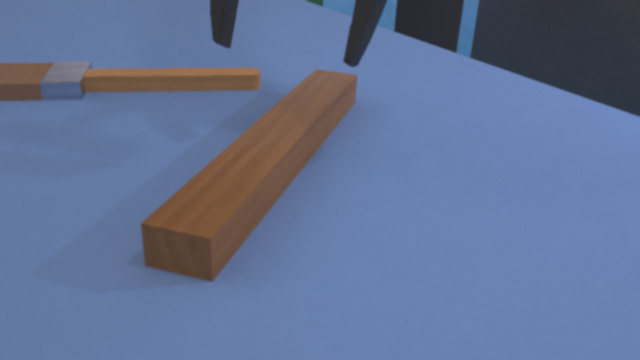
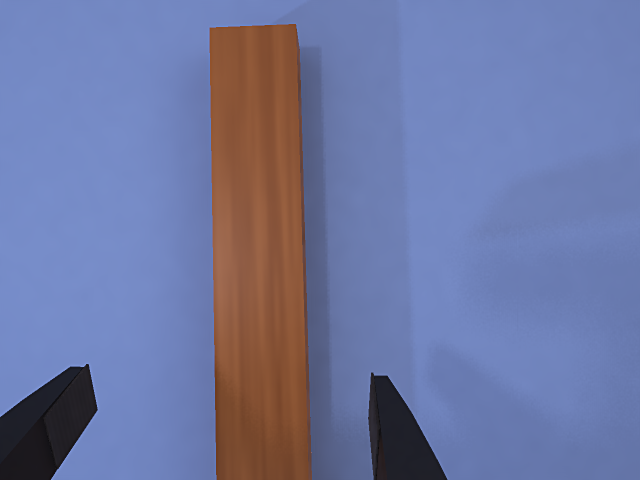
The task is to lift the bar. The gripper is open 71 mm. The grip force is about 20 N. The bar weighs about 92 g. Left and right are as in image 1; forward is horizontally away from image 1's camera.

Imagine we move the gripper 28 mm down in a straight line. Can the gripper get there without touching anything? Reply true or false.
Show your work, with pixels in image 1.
Path of the gripper's tip: [283, 54] to [283, 104]
Height above the table: 63 mm to 35 mm
Nothing is in the way.
Answer: true
